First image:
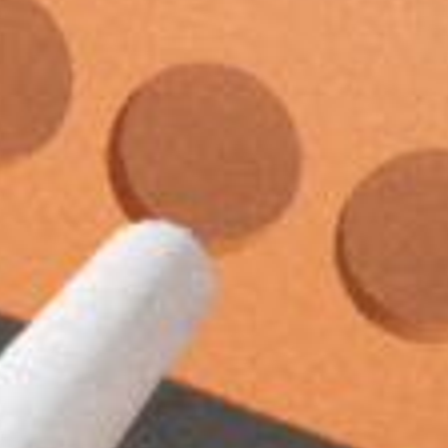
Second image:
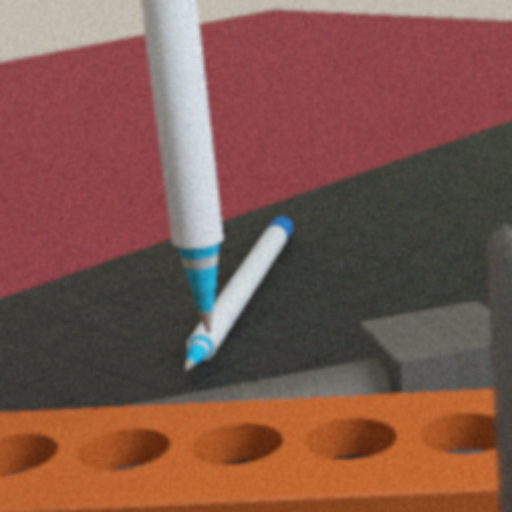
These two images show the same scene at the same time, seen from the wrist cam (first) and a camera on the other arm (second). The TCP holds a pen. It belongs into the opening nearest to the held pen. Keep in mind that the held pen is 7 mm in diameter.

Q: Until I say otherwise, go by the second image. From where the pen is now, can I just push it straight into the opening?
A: Yes. It's lined up and straight, so push it straight in.
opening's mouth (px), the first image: [203, 160]
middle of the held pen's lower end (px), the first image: [191, 234]
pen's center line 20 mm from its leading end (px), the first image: [136, 303]
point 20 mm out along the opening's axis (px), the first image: [155, 214]
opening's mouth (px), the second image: [237, 443]
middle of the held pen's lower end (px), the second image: [208, 332]
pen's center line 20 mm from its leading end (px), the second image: [192, 198]
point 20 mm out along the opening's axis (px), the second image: [222, 318]
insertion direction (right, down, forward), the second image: [0.06, 0.91, 0.40]
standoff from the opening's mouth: 1.76 cm
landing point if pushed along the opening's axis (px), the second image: [222, 441]
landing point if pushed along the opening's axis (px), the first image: [230, 185]
